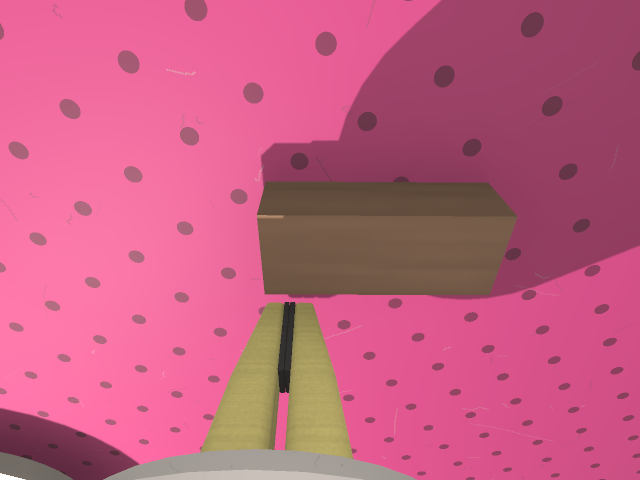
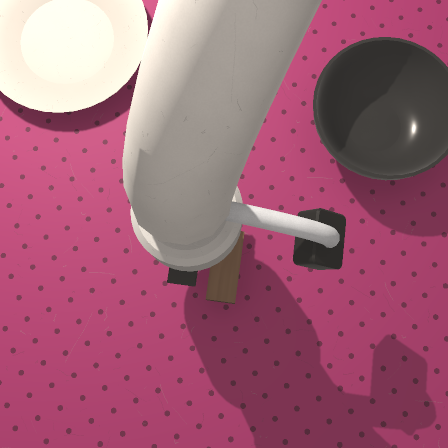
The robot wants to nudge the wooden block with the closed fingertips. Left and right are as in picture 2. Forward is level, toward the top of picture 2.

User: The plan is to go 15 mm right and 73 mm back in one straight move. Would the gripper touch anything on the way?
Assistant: Yes.
